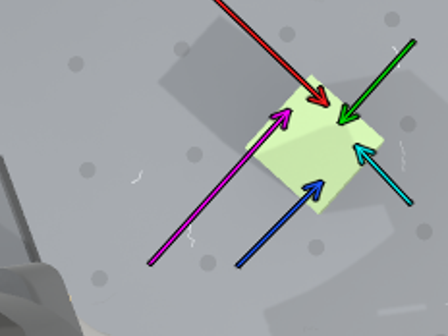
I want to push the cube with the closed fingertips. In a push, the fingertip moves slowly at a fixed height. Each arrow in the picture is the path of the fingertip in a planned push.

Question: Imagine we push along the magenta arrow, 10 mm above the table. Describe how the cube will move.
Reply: It slides, and turns clockwise by about 45° (seen from above).
